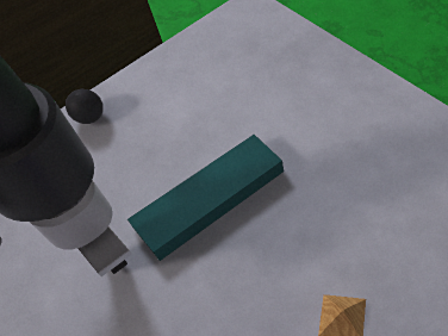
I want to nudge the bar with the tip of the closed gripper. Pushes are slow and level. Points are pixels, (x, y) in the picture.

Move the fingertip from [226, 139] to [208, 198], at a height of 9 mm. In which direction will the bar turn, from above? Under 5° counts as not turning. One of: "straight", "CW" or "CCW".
CW
